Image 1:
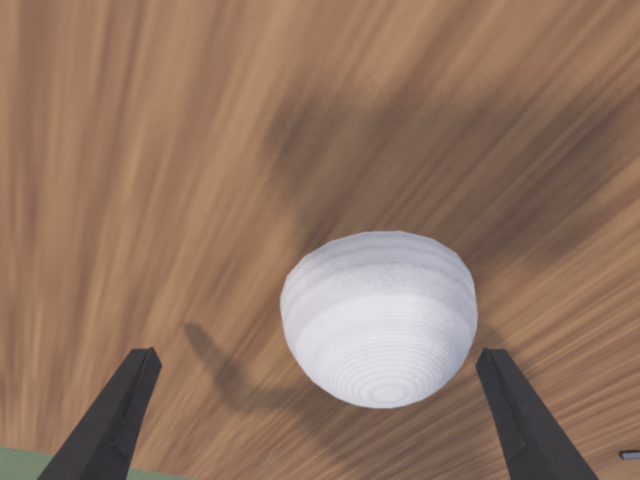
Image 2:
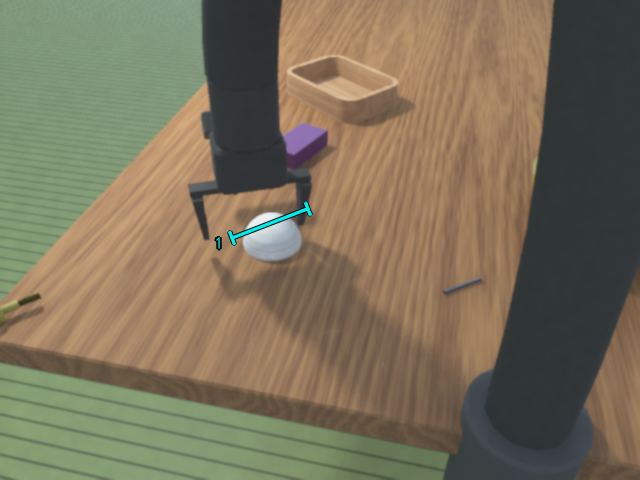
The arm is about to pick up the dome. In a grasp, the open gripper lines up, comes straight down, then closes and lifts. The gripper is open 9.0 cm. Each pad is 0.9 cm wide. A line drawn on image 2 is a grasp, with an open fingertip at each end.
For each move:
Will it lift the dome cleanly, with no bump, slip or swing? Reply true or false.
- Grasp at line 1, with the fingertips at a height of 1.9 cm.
false
